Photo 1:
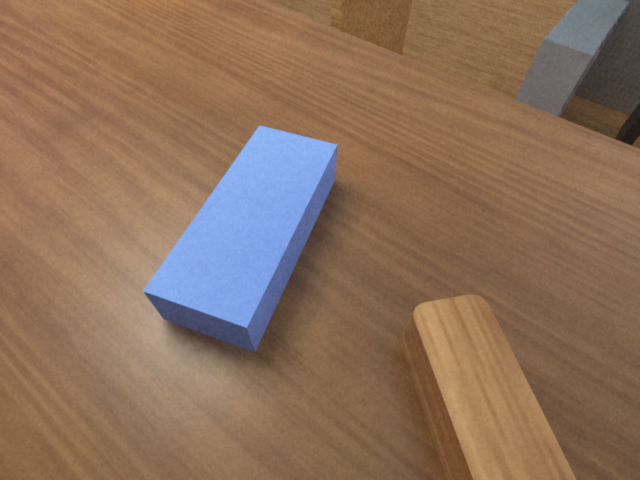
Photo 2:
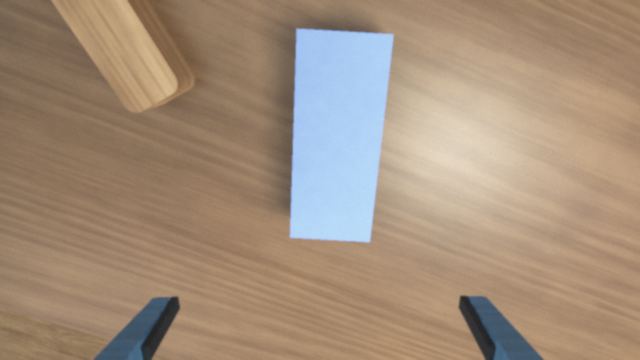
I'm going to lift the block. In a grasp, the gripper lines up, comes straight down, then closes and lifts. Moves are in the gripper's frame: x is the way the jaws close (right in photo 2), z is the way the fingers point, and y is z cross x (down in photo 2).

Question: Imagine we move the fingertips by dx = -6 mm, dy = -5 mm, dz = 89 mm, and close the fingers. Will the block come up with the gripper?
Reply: Yes.

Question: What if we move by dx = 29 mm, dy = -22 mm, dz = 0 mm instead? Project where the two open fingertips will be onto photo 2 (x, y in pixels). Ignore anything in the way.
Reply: (276, 231) and (581, 229)

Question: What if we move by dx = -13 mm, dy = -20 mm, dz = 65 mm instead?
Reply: (199, 166) and (381, 164)

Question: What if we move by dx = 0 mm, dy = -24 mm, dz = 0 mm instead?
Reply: (166, 225) and (469, 223)

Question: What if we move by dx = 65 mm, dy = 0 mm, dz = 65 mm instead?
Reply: (378, 207) and (555, 205)
